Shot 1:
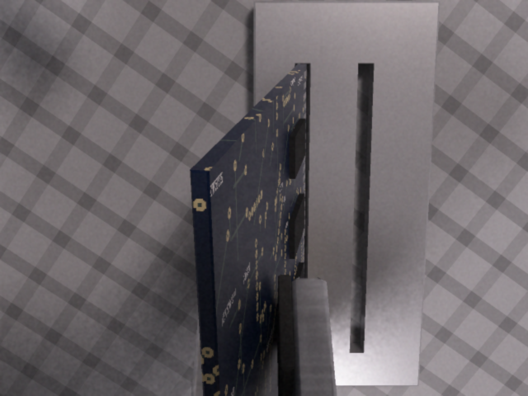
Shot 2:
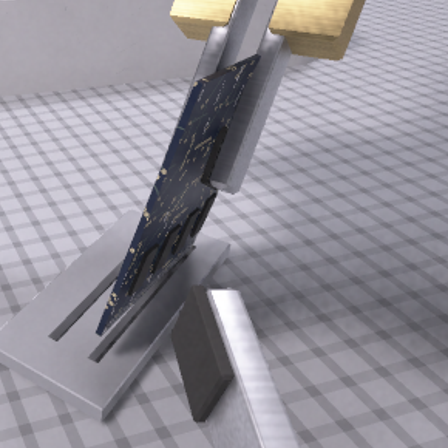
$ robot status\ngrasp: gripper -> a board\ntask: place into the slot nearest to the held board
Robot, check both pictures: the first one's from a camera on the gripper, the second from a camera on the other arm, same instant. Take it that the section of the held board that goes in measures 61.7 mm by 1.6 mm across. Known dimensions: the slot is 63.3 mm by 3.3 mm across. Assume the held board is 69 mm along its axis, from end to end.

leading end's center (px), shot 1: [301, 216]
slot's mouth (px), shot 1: [300, 215]
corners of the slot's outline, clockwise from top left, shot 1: [294, 62], [310, 62], [306, 353], [291, 353]
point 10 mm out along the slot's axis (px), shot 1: [304, 226]
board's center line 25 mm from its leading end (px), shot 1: [283, 271]
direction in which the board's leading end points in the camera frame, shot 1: [0.18, -0.33, 0.93]
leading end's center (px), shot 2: [149, 285]
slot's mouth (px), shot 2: [147, 296]
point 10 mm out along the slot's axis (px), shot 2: [151, 270]
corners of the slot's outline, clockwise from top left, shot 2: [187, 243], [196, 246], [97, 363], [87, 357]
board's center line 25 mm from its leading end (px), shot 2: [179, 216]
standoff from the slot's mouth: 4.8 mm
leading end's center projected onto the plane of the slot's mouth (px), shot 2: [147, 297]
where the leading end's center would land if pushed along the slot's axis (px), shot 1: [299, 211]

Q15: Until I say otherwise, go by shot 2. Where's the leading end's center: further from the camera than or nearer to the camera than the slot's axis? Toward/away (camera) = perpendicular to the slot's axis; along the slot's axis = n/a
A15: nearer

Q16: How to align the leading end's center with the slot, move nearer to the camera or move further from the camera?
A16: further

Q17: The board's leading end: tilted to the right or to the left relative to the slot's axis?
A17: left

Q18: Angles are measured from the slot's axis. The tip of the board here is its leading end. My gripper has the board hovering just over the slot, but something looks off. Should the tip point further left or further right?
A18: Further right.
